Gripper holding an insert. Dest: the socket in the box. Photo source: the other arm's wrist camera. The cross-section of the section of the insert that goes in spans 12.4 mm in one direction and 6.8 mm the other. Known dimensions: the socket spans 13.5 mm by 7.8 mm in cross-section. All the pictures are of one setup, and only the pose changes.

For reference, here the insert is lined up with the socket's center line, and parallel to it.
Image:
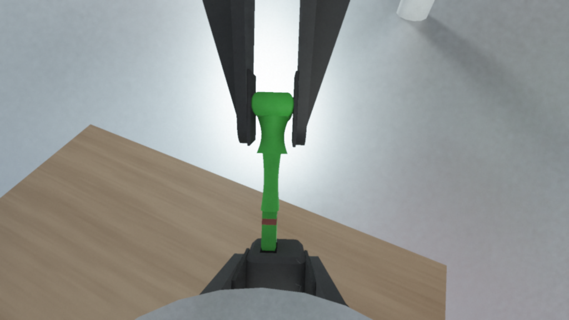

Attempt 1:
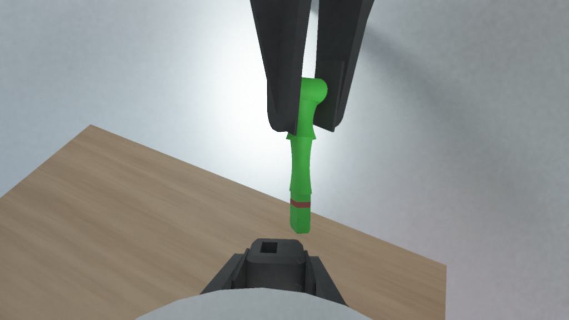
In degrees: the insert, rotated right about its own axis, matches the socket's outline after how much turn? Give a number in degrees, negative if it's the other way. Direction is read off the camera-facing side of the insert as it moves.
-13
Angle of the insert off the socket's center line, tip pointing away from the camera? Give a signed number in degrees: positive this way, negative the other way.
-2
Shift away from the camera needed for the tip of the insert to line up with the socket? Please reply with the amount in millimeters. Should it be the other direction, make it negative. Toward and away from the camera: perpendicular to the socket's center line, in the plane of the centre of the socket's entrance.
-1.2
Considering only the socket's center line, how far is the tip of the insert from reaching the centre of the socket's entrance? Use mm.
8.3 mm

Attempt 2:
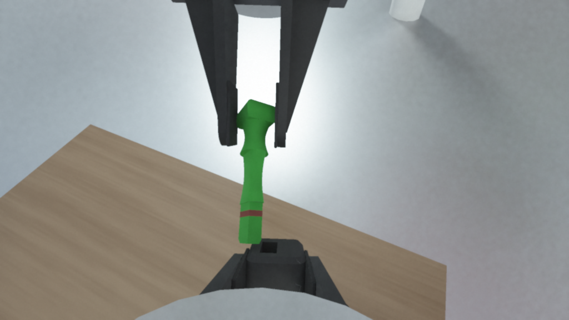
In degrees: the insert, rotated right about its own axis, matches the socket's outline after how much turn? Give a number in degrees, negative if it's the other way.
-30
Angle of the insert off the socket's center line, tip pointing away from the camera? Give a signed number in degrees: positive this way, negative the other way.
-19
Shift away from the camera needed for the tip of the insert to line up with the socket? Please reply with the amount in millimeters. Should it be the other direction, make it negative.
+1.7
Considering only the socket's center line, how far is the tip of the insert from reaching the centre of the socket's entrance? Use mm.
2.5 mm

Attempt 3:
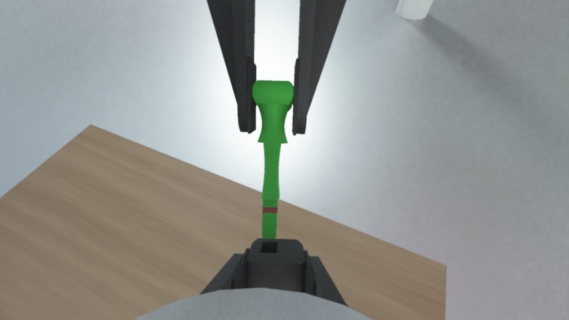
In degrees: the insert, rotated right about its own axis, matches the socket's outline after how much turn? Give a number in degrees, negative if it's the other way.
0
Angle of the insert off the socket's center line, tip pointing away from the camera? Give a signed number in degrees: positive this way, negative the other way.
0
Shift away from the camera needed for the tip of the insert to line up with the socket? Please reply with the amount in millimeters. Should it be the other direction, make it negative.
-0.5
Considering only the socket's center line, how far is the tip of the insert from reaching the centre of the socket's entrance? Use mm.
5.9 mm

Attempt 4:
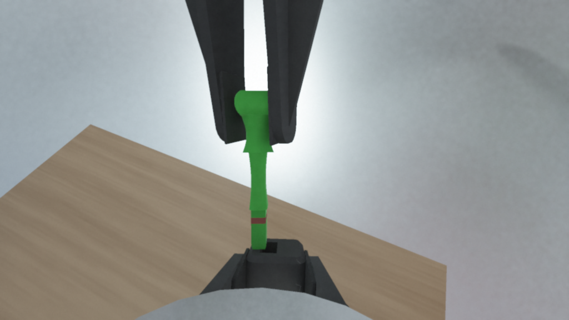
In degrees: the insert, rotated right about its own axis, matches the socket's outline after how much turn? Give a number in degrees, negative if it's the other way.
-2
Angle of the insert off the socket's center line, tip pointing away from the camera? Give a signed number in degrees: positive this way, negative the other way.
0
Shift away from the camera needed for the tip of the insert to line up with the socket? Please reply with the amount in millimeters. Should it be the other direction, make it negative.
-0.5
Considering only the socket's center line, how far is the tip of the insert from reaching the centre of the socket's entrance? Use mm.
0.9 mm

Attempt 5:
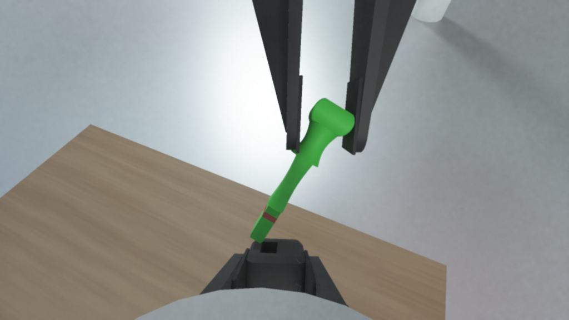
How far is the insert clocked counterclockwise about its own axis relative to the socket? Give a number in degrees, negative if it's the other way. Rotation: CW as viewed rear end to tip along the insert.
0
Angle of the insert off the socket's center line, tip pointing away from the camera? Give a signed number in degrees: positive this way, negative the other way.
+9
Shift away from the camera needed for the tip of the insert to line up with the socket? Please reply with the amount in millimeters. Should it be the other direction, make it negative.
-3.1
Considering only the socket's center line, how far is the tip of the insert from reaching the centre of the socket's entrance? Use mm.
4.6 mm

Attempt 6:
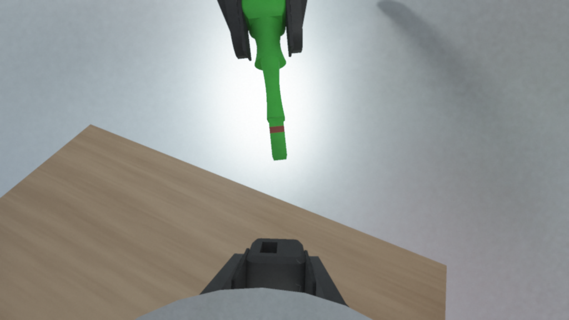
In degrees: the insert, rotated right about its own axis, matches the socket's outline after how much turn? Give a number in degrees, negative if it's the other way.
0
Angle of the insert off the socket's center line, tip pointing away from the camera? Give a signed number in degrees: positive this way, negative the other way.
-1
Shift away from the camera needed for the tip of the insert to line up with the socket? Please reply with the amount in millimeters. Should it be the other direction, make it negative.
+3.8
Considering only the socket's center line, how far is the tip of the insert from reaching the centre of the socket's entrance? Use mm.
42.7 mm

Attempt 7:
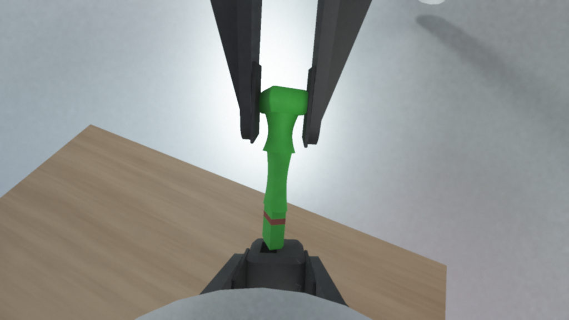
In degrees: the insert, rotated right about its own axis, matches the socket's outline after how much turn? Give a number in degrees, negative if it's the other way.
-22
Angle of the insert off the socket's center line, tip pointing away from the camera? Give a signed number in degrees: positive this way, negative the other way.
+6
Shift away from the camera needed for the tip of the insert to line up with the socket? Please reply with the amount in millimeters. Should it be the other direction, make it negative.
+0.7
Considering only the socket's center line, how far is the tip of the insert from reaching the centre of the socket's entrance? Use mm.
1.9 mm
